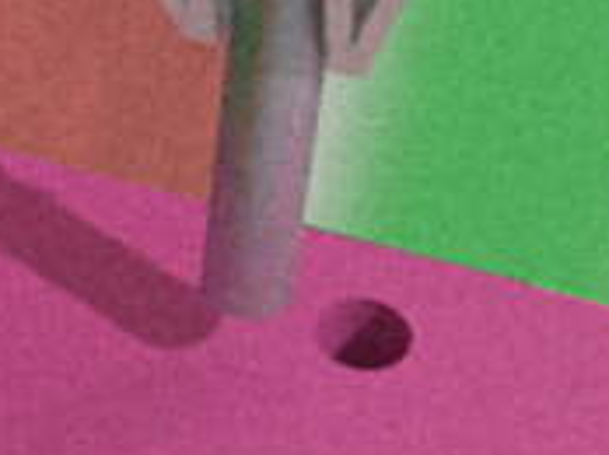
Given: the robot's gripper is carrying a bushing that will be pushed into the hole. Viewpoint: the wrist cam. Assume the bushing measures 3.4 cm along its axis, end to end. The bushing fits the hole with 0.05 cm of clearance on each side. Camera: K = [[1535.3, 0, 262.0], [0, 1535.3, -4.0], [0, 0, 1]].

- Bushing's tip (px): (245, 290)
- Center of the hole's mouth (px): (362, 333)
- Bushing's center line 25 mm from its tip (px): (279, 34)
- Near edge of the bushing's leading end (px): (240, 319)
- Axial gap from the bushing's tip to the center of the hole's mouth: 7 mm
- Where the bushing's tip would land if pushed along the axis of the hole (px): (240, 349)
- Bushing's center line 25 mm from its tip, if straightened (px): (267, 56)

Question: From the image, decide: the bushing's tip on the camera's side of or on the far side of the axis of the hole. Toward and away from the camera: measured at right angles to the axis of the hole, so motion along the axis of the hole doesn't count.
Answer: Camera's side

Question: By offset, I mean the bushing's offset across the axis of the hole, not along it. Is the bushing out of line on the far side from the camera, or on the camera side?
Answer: On the camera side, 4 mm.

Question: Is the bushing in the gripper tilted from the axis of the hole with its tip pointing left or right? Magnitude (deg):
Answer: Left, 1°

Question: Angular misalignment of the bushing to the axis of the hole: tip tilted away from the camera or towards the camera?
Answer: Towards
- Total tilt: 8°
